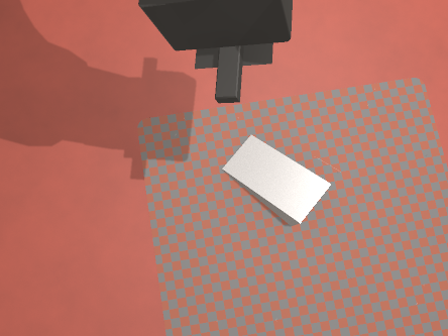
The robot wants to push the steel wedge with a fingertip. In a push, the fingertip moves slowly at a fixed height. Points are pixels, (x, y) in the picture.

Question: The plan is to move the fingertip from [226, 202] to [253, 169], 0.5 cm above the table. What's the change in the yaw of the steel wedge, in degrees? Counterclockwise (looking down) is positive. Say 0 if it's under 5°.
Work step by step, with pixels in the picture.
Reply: In the picture, it goes mostly up.
The center of mass is at [282, 185].
The push's line passes left of the center of mass.
Pushing up, left of the center of mass, turns it clockwise.
Answer: -26
